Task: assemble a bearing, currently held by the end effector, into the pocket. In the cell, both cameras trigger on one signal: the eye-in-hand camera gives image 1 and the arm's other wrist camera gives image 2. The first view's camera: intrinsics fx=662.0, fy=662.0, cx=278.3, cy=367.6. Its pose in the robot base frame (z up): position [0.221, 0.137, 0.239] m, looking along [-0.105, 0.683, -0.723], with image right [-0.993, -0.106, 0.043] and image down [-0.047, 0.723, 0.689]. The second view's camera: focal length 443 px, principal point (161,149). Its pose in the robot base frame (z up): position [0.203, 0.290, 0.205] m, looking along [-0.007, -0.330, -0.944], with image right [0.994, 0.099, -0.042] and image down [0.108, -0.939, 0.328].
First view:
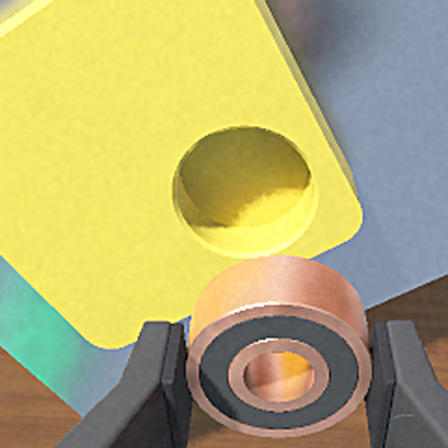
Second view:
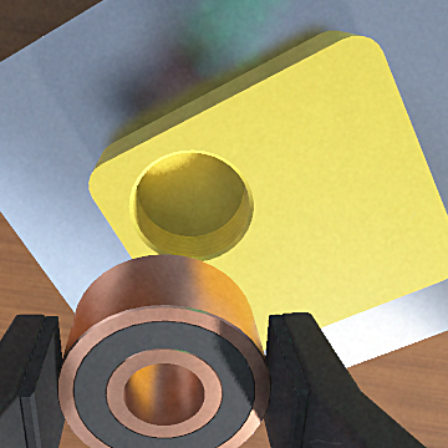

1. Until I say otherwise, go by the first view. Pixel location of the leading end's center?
(278,328)
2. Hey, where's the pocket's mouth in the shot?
(245,197)
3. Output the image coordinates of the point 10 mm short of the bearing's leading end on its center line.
(278,360)
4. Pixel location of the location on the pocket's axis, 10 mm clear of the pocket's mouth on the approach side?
(245,216)
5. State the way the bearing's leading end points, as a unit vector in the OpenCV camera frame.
[0.00, -0.69, 0.72]
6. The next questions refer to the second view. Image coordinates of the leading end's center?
(163,333)
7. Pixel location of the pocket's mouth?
(190,208)
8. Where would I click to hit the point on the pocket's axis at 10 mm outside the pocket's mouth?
(191,224)
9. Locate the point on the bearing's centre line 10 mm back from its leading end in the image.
(163,372)
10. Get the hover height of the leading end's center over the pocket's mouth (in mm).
55.4
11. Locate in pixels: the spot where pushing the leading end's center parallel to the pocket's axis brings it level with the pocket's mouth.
(170,208)
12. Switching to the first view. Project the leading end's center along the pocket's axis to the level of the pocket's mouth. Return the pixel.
(269,196)
